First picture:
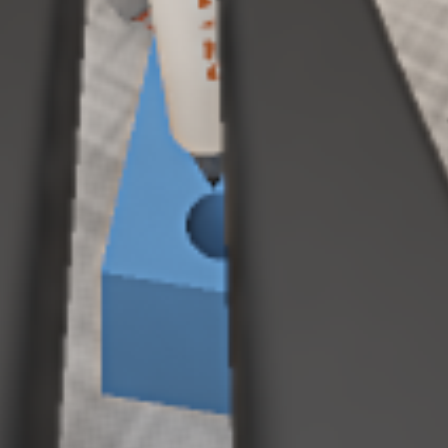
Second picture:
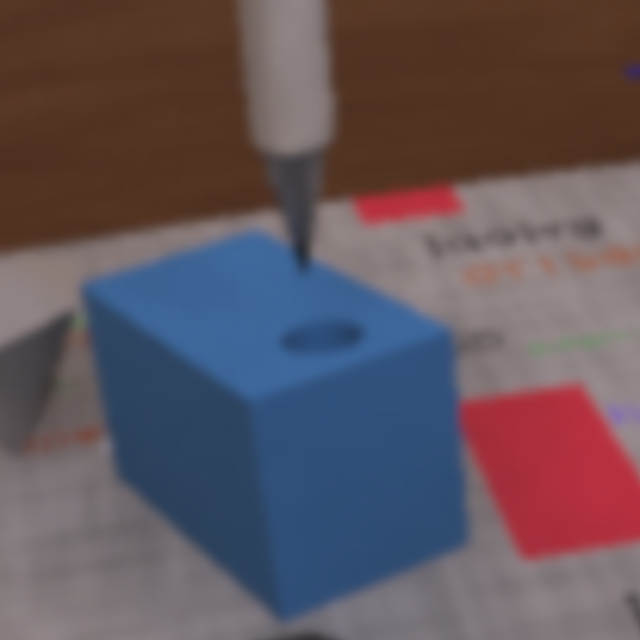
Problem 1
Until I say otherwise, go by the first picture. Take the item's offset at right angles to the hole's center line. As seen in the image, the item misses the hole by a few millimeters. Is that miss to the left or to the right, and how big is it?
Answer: To the left, 1.8 mm

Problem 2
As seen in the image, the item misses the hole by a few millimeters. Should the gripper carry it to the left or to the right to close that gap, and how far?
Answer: To the right, 1.8 mm

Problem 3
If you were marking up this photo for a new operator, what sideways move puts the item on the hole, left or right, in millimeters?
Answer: Right, 1.8 mm

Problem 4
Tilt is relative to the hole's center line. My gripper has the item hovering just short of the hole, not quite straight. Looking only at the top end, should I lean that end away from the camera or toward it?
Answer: Away from the camera.

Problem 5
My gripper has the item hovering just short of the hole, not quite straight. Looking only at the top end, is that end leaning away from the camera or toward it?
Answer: Toward the camera.

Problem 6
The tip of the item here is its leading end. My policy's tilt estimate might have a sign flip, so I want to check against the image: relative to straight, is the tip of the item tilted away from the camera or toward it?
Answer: The tip is tilted away from the camera.

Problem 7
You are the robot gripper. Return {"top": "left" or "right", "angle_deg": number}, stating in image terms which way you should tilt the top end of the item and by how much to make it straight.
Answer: {"top": "right", "angle_deg": 4}

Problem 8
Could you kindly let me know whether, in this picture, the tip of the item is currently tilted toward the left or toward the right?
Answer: The tip is tilted toward the right.
